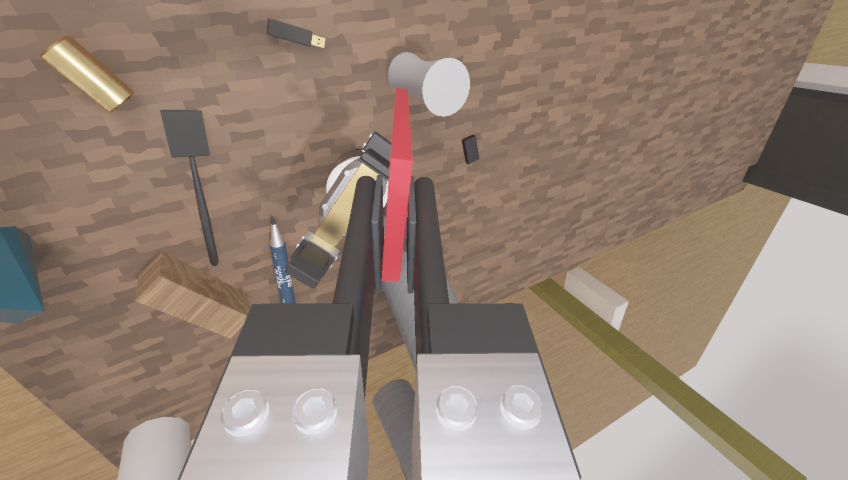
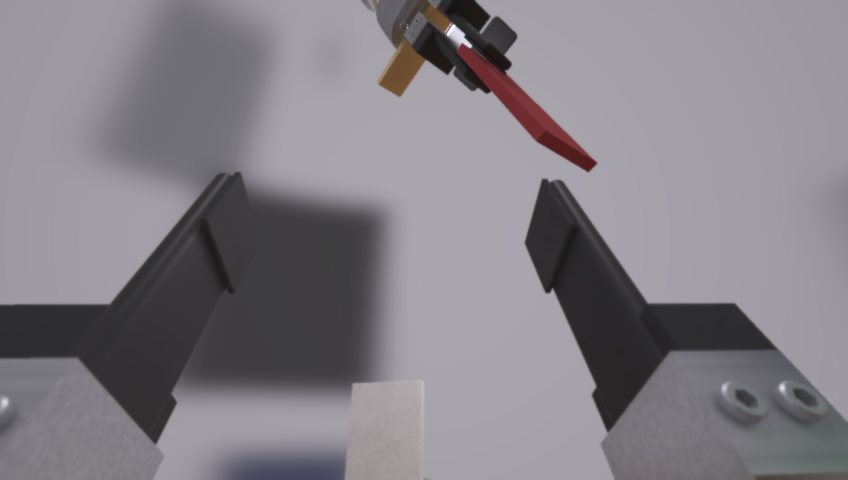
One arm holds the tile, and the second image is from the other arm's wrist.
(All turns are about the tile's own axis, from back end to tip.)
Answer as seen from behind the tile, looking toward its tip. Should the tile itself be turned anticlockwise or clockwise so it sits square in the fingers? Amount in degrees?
4° anticlockwise

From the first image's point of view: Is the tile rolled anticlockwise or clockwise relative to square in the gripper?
Clockwise

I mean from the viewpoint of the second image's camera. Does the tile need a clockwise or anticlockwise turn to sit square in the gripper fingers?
Clockwise
